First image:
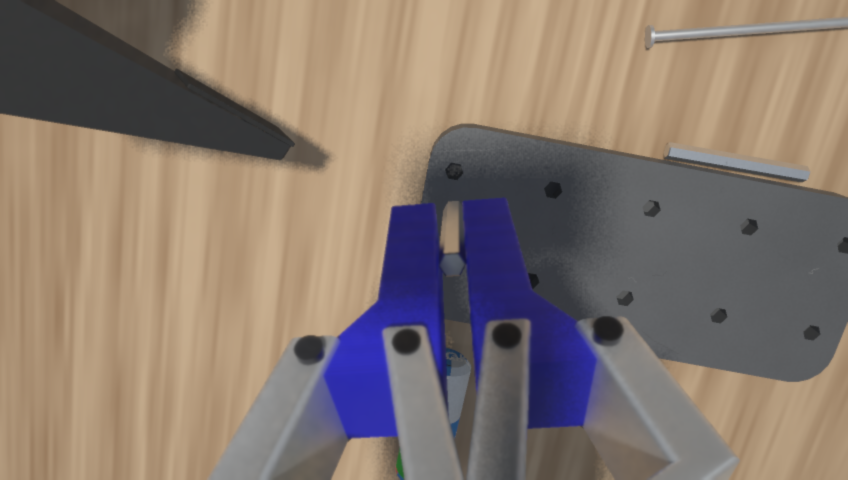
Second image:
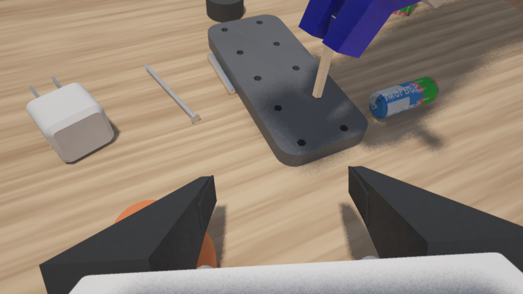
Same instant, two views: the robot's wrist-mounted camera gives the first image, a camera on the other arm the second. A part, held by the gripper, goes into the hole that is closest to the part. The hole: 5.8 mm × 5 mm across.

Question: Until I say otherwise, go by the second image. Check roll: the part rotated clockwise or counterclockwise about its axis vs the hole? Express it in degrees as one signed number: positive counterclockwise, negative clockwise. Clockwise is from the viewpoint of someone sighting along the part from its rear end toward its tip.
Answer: 15
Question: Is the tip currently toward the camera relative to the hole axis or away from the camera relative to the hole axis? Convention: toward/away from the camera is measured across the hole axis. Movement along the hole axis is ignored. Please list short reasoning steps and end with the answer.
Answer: Tip at (317, 94), hole at (301, 142)
Gap along the axis ≈ 36.6 mm
Pushed straight in, it lands at (305, 141)
Its miss has a component of 2.4 px away from the camera
Scale that way ≈ 1.3 px/mm
Offset = 2.4 / 1.3 = 1.8 mm
=> Away
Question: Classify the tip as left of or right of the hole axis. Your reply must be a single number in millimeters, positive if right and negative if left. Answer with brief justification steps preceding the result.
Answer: Tip at (317, 94), hole at (301, 142)
Gap along the axis ≈ 36.6 mm
Pushed straight in, it lands at (305, 141)
Its miss has a component of 3.9 px right
Scale that way ≈ 1.72 px/mm
Offset = 3.9 / 1.72 = 2.3 mm
=> 2.3
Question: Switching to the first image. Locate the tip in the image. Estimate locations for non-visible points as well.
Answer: (453, 209)
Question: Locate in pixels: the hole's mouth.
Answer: (454, 171)
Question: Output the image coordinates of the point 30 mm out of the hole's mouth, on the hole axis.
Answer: (455, 192)
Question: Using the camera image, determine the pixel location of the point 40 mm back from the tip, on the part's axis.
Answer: (452, 257)
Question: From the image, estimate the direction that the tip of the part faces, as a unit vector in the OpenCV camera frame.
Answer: [0.05, -0.27, 0.96]
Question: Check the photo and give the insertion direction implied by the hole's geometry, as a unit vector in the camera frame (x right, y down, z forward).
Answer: [0.03, -0.28, 0.96]
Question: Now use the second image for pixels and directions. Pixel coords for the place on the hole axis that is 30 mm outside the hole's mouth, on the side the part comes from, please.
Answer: (309, 105)
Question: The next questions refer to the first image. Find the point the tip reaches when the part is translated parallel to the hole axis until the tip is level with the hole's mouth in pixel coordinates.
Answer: (452, 180)
